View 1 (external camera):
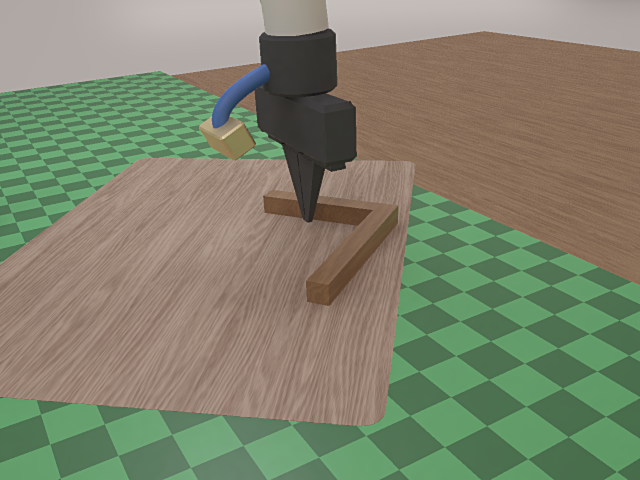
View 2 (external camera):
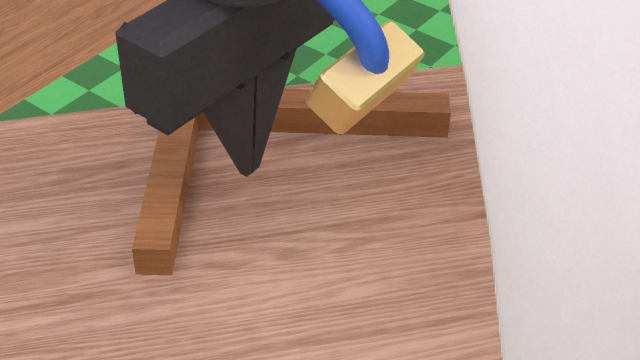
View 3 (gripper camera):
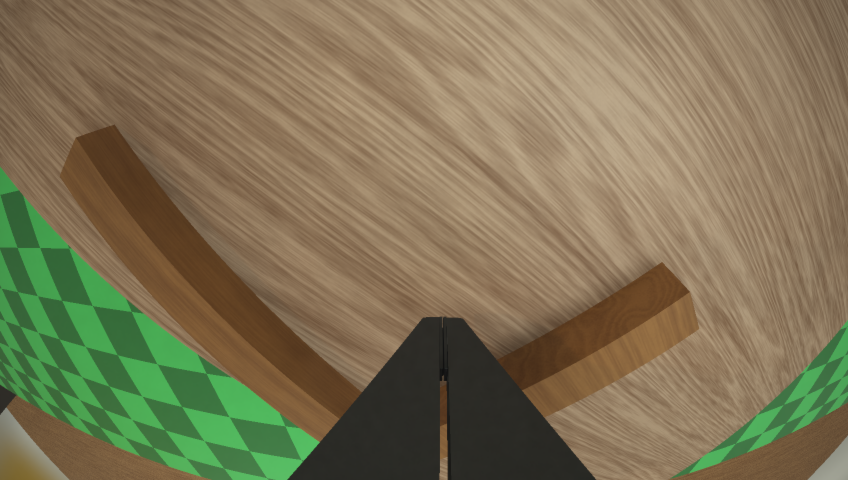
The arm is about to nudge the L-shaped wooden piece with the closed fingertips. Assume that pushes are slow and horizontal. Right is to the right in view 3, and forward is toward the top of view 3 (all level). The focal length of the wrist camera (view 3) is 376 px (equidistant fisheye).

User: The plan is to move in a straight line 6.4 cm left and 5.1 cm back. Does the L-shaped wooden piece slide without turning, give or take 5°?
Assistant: Yes
